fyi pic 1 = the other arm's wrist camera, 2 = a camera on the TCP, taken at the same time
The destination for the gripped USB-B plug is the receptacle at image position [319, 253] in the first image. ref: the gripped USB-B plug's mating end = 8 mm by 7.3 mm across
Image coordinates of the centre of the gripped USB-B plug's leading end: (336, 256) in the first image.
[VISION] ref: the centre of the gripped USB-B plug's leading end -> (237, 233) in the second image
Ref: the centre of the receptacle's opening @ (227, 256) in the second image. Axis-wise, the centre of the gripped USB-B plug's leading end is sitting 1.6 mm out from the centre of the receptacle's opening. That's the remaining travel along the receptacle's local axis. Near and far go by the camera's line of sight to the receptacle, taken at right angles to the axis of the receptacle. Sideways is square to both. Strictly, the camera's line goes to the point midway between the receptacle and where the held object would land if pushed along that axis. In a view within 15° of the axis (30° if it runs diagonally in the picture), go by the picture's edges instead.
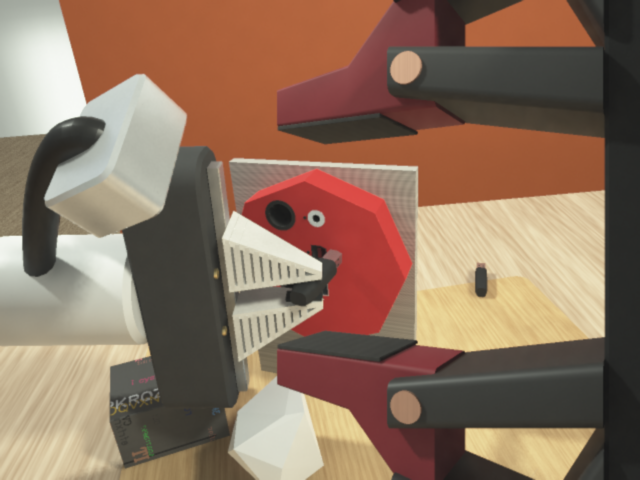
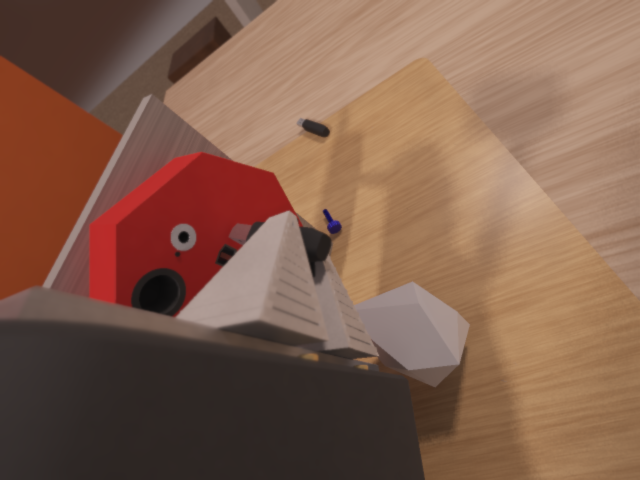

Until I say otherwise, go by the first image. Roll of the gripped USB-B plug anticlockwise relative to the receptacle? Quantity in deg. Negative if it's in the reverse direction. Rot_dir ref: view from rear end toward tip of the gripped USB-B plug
-2
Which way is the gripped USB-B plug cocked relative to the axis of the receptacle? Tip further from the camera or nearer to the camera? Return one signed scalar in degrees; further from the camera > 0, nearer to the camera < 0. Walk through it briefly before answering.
Tip at (336, 256)
30 mm back along its center line: (312, 282)
If it were straight, that would be at (318, 283)
The difference has a component of 2.6 px further from the camera
At about 1.51 px/mm, that's 2.6 / 1.51 = 1.7 mm
Its rear end leans asin(1.7 / 30) = 3° that way, so its tip points nearer to the camera
Answer: -3
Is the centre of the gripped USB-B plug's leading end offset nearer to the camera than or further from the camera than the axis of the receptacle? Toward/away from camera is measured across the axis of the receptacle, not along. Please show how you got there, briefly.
The first image: tip at (336, 256), receptacle at (319, 253)
The second image: tip at (237, 233), receptacle at (227, 256)
Let g be the gap along the axis, d the offset away from the first image's camera, and s the offset to the right in the first image
s ≈ 9.1 mm
In the first image it looks -4.4 mm out along the axis: 0.58 g + 0.82 d - 0.02 s = -4.4
In the second image it looks -10.7 mm across the axis (down is positive): 0.77 d - 0.64 s = -10.7
Solving: g = 1.7 mm, d = -6.3 mm
Answer: Nearer
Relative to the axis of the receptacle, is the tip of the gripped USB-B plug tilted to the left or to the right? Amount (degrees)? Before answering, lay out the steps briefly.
Tip at (336, 256)
30 mm back along its center line: (312, 282)
If it were straight, that would be at (318, 283)
The difference has a component of 4.7 px to the left
At about 1.92 px/mm, that's 4.7 / 1.92 = 2.4 mm
Its rear end leans asin(2.4 / 30) = 5° that way, so its tip points to the right
Answer: 5° right
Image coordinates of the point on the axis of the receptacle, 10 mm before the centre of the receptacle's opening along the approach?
(313, 261)
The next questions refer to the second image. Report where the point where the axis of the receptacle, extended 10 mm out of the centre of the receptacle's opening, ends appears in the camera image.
(243, 258)
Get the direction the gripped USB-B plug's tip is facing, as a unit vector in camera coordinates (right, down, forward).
[-0.82, -0.12, 0.56]
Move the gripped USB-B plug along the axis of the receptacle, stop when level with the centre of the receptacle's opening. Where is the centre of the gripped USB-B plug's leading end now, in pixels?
(235, 233)
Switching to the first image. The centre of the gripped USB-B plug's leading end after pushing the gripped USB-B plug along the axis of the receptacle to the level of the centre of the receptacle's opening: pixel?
(337, 255)
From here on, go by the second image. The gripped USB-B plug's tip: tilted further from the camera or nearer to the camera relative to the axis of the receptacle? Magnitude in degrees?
2° further
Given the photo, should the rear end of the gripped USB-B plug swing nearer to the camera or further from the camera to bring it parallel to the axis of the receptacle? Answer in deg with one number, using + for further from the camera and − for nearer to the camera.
2
